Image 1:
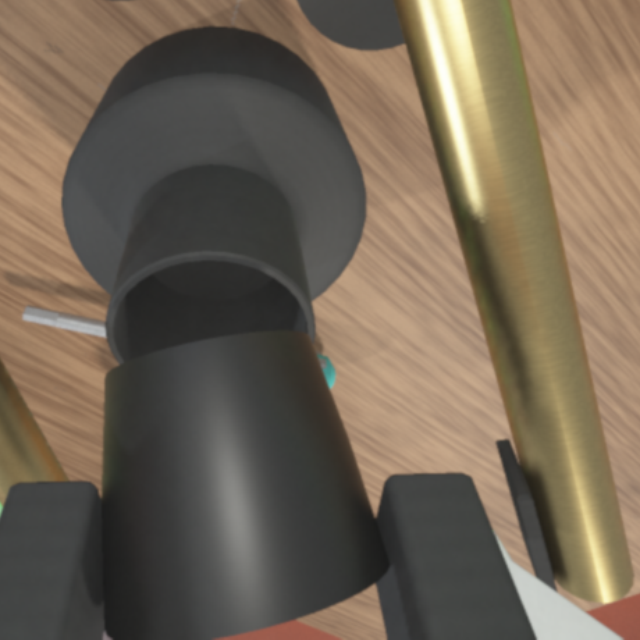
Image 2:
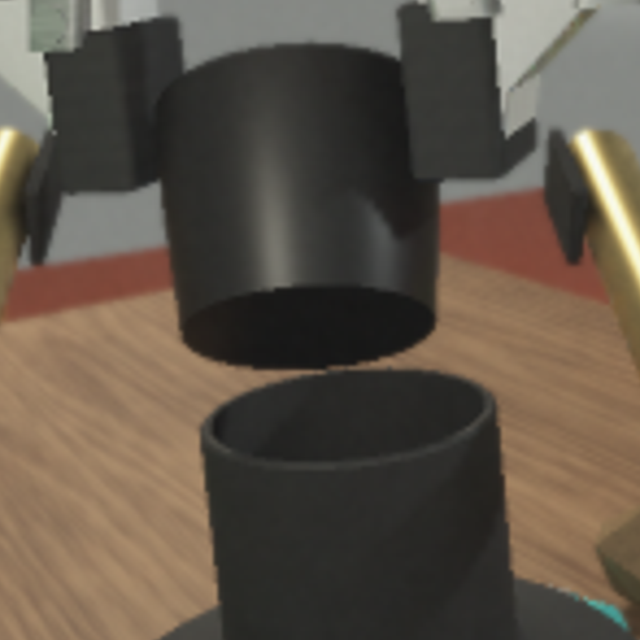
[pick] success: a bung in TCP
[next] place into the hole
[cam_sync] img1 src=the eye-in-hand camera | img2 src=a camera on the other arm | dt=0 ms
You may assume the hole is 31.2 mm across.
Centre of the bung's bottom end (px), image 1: (209, 359)
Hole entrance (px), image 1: (210, 337)
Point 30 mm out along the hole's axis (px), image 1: (203, 529)
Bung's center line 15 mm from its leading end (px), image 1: (230, 480)
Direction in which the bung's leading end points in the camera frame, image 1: [-0.19, -0.90, 0.39]
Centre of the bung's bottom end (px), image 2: (308, 331)
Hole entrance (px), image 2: (347, 411)
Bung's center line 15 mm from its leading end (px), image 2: (301, 203)
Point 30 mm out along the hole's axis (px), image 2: (319, 150)
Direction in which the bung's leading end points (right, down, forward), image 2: [0.05, 0.89, -0.46]
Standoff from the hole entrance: 1.16 cm
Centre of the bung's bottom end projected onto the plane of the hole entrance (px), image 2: (319, 434)
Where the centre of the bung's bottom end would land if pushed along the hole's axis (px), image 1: (212, 301)

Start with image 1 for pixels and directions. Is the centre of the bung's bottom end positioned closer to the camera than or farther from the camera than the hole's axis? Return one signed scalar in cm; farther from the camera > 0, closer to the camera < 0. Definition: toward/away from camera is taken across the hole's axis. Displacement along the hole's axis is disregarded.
-0.76

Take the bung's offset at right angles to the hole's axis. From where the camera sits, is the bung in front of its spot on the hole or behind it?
in front

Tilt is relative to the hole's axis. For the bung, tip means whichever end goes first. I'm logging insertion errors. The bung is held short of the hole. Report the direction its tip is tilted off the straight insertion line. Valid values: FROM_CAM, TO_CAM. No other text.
TO_CAM

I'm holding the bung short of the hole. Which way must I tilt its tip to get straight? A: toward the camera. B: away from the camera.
B

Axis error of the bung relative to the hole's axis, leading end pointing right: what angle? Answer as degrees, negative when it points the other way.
-12

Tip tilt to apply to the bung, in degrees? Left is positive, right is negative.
-12°
